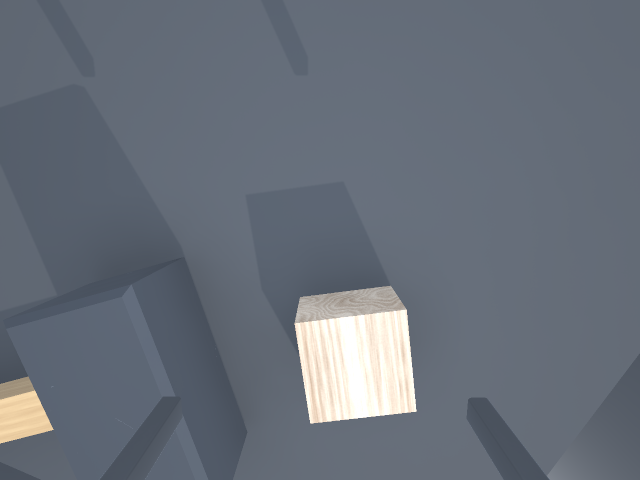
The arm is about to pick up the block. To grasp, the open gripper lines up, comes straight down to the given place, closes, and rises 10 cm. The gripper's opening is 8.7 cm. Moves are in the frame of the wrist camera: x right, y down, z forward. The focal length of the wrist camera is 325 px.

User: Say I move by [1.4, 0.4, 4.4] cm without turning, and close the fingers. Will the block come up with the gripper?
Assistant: Yes

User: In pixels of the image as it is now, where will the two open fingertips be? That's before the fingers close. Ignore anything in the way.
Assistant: [255, 364] and [452, 365]

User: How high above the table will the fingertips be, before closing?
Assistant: 2.9 cm
